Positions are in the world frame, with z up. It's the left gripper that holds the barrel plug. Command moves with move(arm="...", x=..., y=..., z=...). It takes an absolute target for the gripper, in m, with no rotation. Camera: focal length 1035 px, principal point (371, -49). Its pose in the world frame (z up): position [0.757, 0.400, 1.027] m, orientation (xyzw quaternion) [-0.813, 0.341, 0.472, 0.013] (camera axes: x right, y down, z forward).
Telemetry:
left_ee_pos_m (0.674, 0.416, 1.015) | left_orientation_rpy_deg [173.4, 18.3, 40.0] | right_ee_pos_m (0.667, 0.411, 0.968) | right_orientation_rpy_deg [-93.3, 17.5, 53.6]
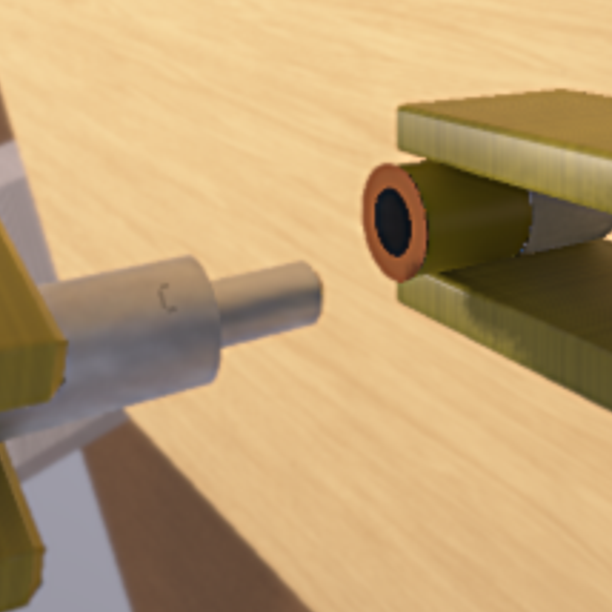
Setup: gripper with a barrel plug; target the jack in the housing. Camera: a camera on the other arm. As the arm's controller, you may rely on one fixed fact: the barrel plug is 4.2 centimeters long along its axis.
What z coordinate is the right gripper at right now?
0.968
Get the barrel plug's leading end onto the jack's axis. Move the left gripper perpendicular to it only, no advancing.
move(arm="left", x=0.679, y=0.419, z=1.013)
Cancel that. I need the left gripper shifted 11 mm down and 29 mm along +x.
move(arm="left", x=0.703, y=0.416, z=1.004)
